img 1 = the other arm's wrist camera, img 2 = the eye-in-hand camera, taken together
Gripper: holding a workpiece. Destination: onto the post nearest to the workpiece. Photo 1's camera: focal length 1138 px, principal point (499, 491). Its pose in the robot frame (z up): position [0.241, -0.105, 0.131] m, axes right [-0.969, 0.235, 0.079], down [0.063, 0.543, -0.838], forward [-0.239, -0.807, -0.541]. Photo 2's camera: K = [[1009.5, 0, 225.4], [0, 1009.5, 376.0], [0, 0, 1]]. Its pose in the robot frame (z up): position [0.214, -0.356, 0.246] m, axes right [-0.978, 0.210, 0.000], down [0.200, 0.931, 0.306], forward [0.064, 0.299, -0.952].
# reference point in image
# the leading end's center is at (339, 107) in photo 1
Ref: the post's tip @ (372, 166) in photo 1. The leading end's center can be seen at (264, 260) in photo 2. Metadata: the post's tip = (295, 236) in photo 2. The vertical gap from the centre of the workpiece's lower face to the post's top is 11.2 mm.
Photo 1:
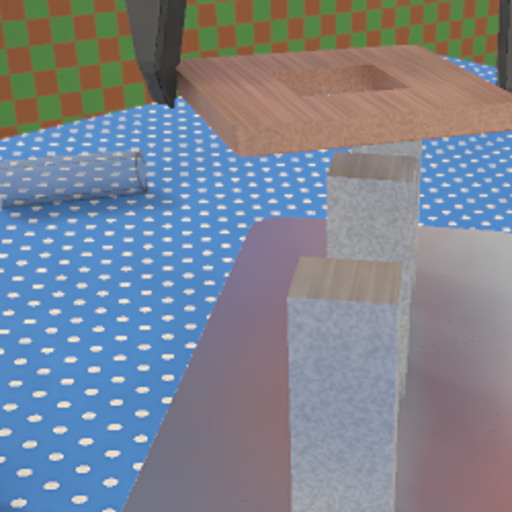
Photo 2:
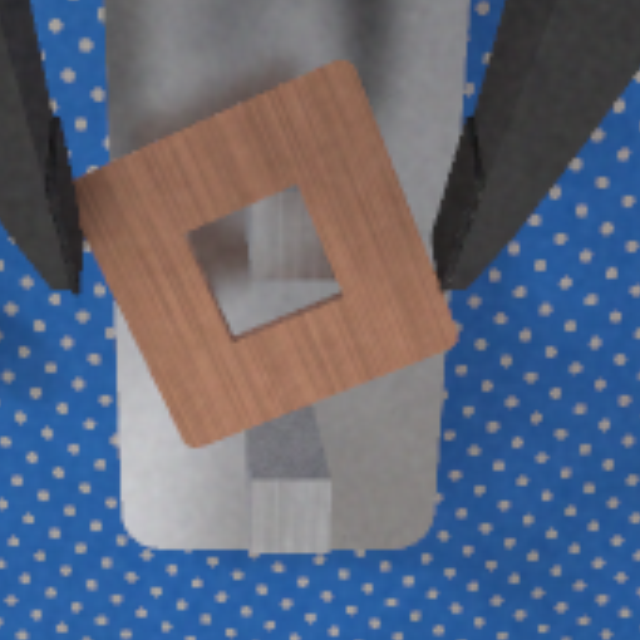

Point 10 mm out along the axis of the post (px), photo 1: (373, 113)
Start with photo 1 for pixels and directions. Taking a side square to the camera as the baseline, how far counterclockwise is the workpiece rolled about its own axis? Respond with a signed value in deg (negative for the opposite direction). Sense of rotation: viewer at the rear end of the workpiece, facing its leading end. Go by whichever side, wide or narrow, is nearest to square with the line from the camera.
18
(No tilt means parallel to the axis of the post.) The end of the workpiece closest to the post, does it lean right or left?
It leans right.
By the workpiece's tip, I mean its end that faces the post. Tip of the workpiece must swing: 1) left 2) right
1
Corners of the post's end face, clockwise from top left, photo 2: (252, 192), (341, 192), (338, 280), (251, 280)
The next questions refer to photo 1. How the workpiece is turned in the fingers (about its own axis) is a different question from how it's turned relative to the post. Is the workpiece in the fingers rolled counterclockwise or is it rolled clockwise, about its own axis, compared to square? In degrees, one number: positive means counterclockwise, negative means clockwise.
24
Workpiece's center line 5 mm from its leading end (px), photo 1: (338, 79)
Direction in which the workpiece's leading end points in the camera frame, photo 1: [-0.03, 0.85, 0.53]
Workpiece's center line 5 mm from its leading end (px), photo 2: (264, 265)
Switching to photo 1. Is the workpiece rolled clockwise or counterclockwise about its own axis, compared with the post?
Counterclockwise
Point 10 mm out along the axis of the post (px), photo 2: (299, 246)
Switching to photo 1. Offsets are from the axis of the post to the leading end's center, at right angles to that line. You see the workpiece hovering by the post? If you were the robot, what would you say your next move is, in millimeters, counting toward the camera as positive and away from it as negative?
-1.6 mm
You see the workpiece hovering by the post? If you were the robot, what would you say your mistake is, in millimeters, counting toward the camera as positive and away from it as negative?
+1.6 mm
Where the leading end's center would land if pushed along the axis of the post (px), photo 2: (262, 248)
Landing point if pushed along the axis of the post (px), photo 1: (339, 167)
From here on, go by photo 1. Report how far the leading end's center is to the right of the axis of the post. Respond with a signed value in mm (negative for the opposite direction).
-6.3
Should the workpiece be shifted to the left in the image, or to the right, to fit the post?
It should be shifted to the right.
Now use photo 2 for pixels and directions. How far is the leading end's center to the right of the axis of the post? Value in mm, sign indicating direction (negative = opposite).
-6.1
